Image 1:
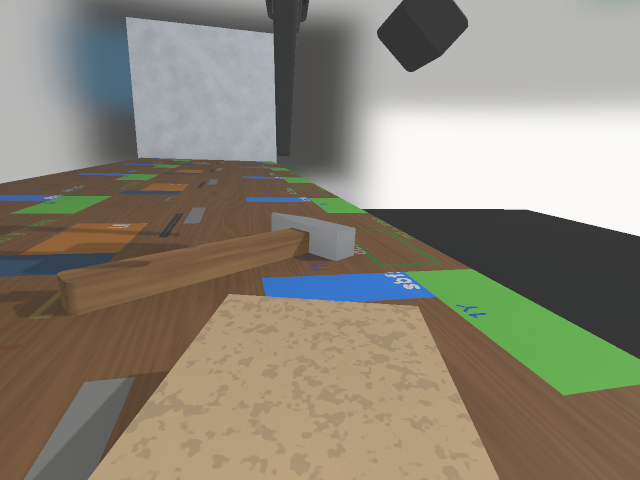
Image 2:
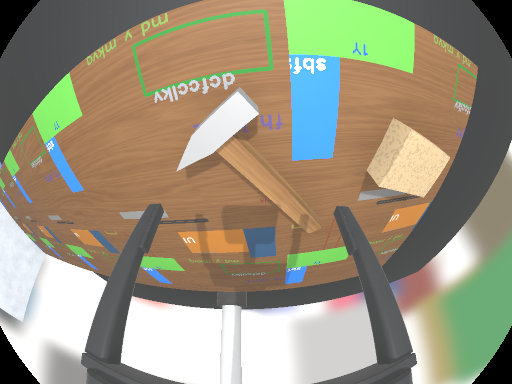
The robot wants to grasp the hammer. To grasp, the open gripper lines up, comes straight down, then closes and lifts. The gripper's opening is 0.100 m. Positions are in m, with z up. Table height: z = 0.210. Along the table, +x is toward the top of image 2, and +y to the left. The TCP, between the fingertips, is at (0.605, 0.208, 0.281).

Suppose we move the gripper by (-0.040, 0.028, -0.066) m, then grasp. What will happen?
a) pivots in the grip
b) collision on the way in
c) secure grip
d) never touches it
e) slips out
b

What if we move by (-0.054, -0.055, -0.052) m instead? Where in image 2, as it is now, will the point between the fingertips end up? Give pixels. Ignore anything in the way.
(306, 207)

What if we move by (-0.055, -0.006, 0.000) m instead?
(259, 257)
